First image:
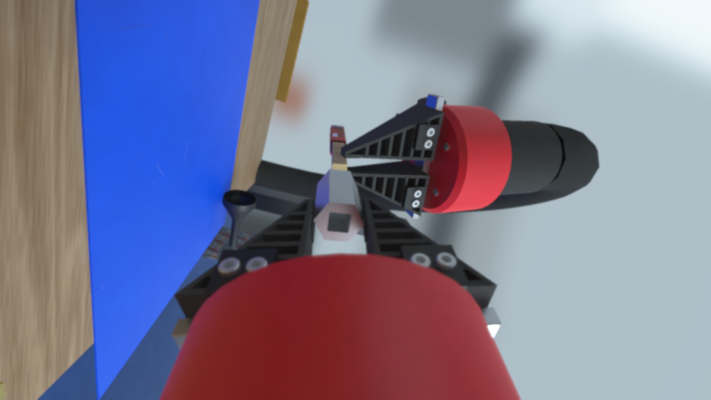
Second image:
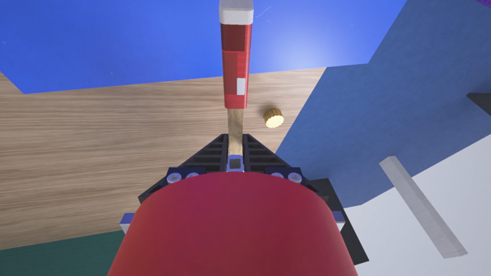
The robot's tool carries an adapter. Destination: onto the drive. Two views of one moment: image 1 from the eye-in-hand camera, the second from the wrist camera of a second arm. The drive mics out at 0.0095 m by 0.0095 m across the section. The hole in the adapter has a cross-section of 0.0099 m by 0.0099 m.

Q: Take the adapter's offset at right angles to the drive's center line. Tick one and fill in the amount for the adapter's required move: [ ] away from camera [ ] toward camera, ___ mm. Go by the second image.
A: Toward camera, 2 mm
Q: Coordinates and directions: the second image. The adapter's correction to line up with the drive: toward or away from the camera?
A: Toward
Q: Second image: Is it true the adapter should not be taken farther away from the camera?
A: Yes
